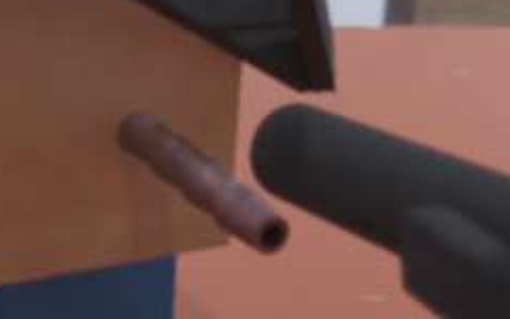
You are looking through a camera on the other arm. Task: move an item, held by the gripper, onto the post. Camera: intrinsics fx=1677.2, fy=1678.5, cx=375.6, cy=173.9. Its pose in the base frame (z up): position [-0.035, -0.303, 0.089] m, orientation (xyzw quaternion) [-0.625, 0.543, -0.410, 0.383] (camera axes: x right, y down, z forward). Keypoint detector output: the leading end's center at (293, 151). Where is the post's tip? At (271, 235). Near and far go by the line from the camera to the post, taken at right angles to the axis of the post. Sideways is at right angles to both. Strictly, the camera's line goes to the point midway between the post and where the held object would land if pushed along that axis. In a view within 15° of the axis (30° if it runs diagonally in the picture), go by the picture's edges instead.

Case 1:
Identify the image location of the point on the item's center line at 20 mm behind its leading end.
(417, 202)
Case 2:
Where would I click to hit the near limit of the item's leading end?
(256, 124)
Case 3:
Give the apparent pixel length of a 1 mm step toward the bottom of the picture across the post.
12.5
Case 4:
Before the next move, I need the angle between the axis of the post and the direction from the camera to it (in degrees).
39°
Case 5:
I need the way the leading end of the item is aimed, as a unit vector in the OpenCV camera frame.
[-0.47, -0.19, 0.87]
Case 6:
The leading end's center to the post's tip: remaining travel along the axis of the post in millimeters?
1.2 mm
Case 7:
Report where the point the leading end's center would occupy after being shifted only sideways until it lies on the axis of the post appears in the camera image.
(279, 241)
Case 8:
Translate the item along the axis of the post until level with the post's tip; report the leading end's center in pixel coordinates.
(285, 145)
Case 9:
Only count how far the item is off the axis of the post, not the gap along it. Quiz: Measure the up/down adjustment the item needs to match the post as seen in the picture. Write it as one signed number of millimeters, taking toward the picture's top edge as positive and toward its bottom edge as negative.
-6.4 mm
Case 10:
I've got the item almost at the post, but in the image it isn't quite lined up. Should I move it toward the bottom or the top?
bottom
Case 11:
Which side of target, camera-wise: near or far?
Near.
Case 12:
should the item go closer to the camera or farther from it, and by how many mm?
farther from the camera, 4.3 mm
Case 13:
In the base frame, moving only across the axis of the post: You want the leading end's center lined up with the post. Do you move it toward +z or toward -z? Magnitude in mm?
-z, 7.7 mm
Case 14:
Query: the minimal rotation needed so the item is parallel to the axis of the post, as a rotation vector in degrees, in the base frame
[7, -9, 6]
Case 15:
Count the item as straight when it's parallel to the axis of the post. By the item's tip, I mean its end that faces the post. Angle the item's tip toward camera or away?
toward
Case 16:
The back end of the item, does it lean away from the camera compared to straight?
No
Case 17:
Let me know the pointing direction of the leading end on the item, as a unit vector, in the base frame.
[0.84, 0.51, -0.19]
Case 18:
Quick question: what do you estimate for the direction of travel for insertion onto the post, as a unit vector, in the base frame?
[0.79, 0.61, 0.00]
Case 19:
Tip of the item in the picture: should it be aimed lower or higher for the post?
higher
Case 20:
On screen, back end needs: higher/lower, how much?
Lower, 5°
